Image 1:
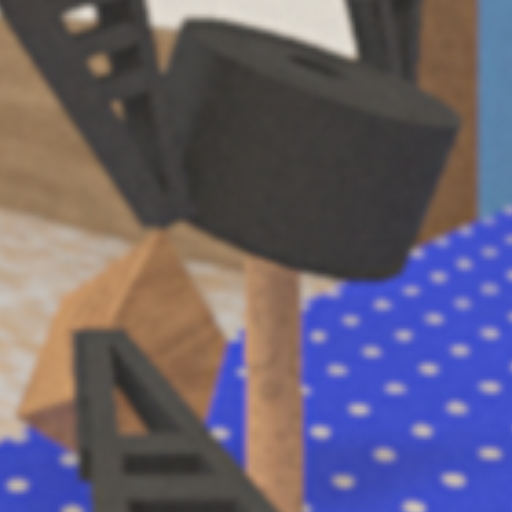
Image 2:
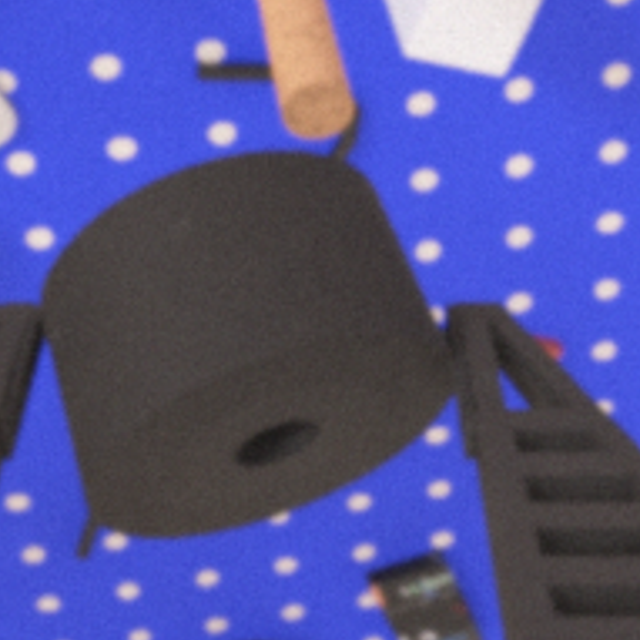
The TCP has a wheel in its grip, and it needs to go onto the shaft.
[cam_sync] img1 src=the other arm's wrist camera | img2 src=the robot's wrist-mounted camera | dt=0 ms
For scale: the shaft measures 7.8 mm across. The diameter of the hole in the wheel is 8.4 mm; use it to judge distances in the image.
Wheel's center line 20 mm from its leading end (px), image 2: [275, 437]
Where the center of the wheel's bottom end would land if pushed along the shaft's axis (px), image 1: [265, 297]
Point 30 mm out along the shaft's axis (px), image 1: [270, 49]
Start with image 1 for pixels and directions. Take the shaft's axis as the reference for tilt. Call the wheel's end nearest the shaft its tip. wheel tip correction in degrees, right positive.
20
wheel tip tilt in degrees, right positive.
-20
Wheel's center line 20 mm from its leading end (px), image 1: [317, 72]
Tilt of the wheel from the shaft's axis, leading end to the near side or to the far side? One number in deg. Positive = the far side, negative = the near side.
1
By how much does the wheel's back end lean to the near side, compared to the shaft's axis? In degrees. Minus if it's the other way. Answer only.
1
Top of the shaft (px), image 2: [317, 110]
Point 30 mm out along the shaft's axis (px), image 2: [366, 321]
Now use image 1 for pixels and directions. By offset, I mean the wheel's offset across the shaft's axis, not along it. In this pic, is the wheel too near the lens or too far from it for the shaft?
Too near
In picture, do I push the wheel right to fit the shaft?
Yes
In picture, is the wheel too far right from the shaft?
No
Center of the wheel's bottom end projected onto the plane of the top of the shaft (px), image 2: [205, 185]
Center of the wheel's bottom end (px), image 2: [212, 255]
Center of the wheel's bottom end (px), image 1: [264, 216]
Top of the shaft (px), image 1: [272, 260]
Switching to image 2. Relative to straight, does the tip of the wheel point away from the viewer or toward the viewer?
toward
